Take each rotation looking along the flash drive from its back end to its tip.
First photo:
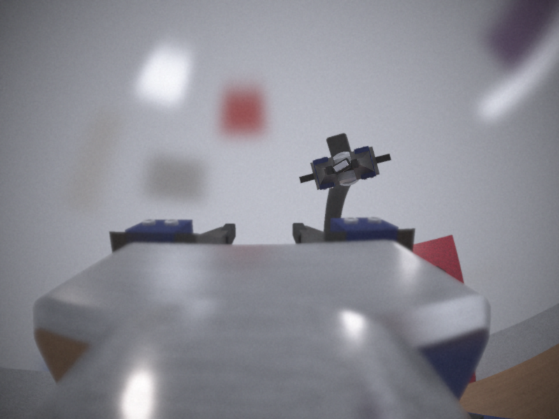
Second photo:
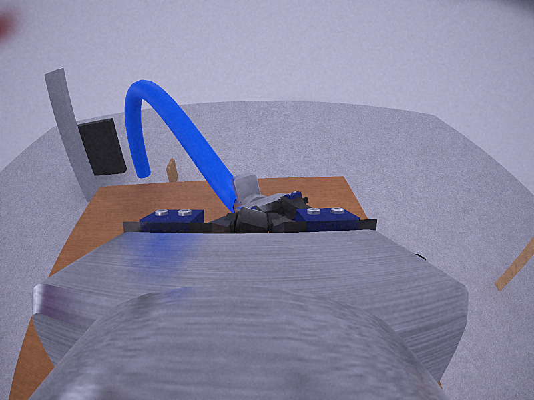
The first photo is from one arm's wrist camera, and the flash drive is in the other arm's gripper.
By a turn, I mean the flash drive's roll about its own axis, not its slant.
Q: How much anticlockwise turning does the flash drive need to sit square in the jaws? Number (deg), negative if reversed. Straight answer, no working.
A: 15
